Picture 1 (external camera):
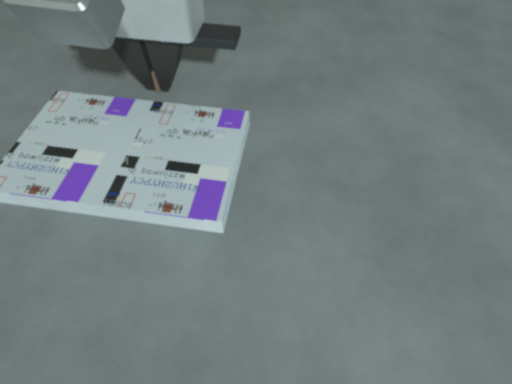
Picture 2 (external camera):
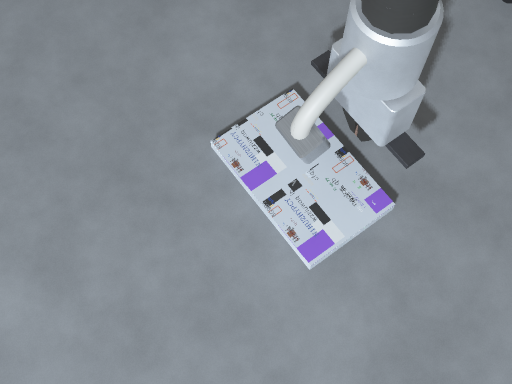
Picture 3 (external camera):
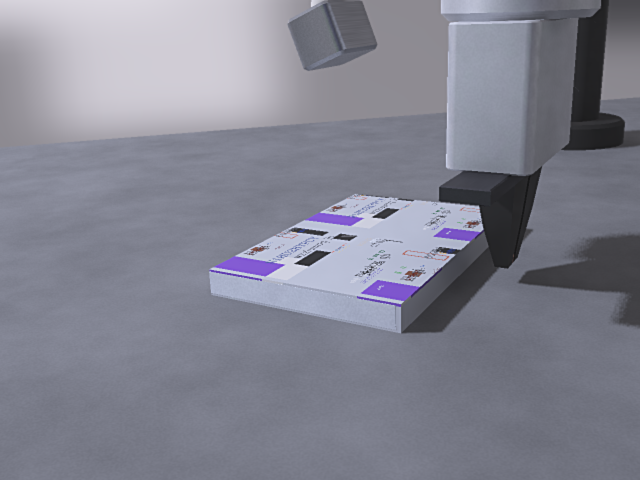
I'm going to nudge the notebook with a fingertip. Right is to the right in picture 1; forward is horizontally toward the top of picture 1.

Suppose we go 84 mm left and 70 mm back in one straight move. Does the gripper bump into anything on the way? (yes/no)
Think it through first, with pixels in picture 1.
Path of the gripper's tip: (159, 88) to (6, 158)
Height above the table: 7 mm to 7 mm
After 22 mm, a finger hits the notebook at (115, 97).
Answer: yes
